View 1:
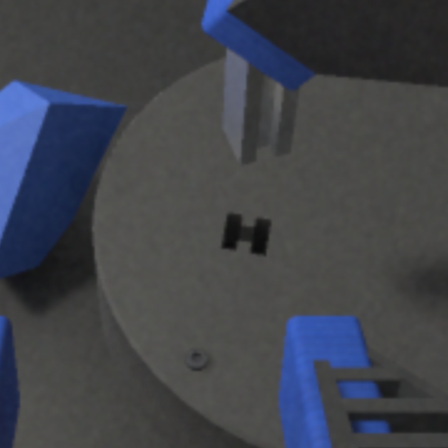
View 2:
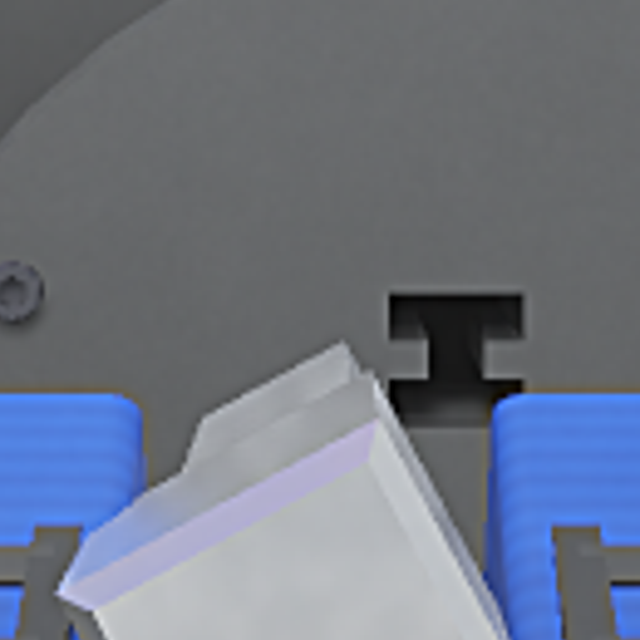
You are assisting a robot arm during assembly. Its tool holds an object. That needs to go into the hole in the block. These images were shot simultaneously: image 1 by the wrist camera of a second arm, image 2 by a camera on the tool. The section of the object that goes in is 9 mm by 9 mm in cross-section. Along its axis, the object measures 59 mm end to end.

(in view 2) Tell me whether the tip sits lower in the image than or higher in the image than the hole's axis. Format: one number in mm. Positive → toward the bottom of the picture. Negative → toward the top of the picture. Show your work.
Tip at [311, 449], hole at [456, 360]
Gap along the axis ≈ 41.5 mm
Pushed straight in, it lands at [313, 360]
Its miss has a component of 0.5 px toward the top of the picture
Scale that way ≈ 13.87 px/mm
Offset = 0.5 / 13.87 = 0.0 mm
Answer: 0.0
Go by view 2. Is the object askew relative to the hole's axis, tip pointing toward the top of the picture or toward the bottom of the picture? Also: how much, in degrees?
Down, 1 degree
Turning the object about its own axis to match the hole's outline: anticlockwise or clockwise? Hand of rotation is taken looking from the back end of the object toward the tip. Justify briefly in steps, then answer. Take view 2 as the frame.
Across its tip, its midline runs from [251, 482] to [372, 416]
Matched to the hole, that would run from [243, 449] to [380, 449]
So it's rolled about 28° anticlockwise
Answer: Clockwise
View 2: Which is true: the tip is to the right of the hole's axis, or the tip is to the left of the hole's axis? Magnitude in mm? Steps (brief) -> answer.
Tip at [311, 449], hole at [456, 360]
Gap along the axis ≈ 41.5 mm
Pushed straight in, it lands at [313, 360]
Its miss has a component of 143.2 px to the left
Scale that way ≈ 13.82 px/mm
Offset = 143.2 / 13.82 = 10.4 mm
Answer: Left, 10.4 mm
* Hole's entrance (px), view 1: [246, 233]
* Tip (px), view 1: [255, 143]
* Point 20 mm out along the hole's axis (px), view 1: [254, 175]
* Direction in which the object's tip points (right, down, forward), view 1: [0.03, 0.63, 0.77]
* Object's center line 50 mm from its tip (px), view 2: [306, 625]
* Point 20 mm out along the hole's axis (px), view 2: [472, 398]
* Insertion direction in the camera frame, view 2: [0.00, 0.03, 1.00]
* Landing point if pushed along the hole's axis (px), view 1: [238, 273]
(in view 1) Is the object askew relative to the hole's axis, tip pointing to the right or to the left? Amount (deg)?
Right, 1 degree
